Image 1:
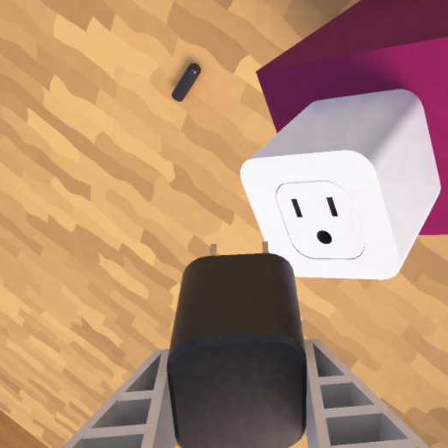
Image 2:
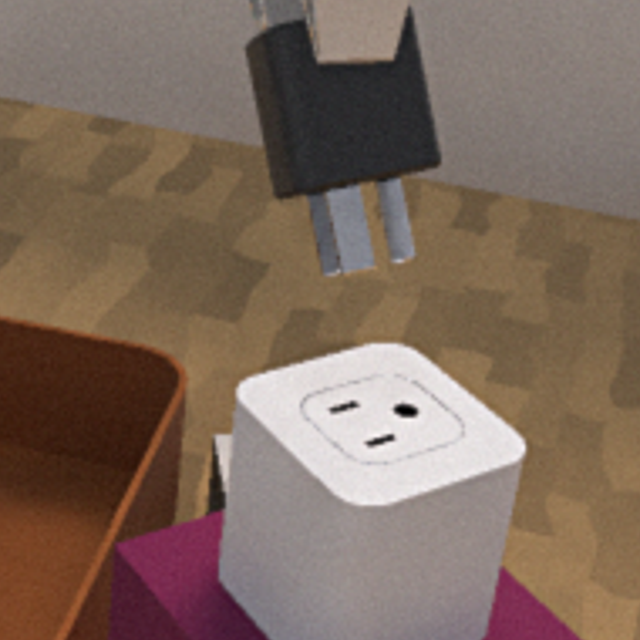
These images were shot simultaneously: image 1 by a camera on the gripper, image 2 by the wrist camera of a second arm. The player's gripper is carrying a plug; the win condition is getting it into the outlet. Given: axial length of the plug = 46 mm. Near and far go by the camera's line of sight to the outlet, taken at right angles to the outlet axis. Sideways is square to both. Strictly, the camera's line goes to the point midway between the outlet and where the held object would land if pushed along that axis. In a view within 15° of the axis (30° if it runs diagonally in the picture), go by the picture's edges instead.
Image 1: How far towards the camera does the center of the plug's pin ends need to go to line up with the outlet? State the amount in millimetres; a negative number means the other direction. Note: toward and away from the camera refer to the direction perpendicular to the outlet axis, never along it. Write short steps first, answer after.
Image 1: tip at (241, 270), outlet at (319, 221)
Image 2: tip at (374, 267), outlet at (382, 417)
Let g be the gap along the axis, d the offset away from image 1's camera, and s the offset to the right in image 1
s ≈ -8.4 mm
In image 1 it looks 22.2 mm out along the axis: 0.68 g + 0.73 d + 0.02 s = 22.2
In image 2 it looks -5.9 mm across the axis (right is positive): 0.99 d + 0.15 s = -5.9
Solving: g = 37.9 mm, d = -4.7 mm
So: -4.7

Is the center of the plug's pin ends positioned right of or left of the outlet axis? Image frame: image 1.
left

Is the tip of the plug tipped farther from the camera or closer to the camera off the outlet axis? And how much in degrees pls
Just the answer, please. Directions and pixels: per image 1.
farther, 25 deg

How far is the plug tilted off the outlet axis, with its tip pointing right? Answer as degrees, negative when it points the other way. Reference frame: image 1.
-21

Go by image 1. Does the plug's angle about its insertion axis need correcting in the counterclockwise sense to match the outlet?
Yes.
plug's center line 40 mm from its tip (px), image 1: (239, 378)
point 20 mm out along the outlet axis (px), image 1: (289, 259)
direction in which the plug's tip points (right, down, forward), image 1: [-0.13, -0.42, 0.90]
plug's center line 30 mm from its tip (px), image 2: (343, 109)
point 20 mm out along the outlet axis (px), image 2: (395, 333)
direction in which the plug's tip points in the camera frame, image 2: [0.20, 0.98, 0.02]
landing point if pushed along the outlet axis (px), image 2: (349, 433)
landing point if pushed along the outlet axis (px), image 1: (305, 195)
